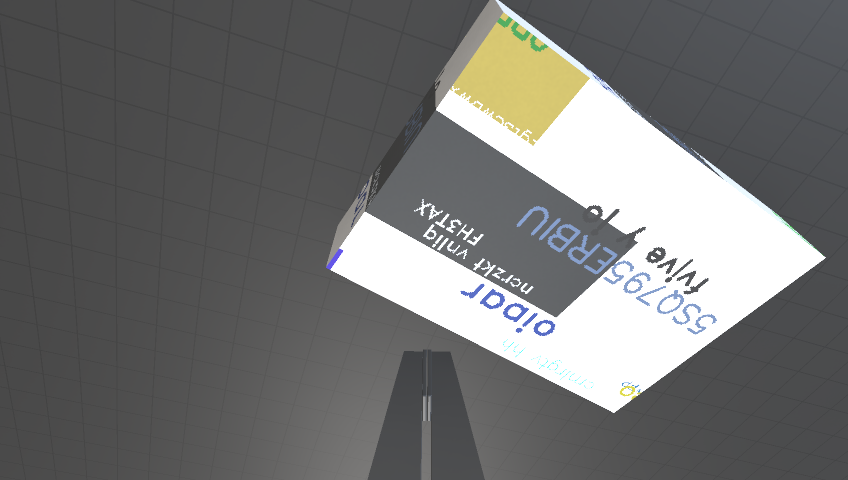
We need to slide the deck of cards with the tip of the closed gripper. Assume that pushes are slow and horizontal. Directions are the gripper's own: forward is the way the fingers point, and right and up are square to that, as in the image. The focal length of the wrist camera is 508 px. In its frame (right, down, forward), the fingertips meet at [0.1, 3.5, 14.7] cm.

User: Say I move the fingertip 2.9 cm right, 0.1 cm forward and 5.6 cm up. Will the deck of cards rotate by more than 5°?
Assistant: Yes
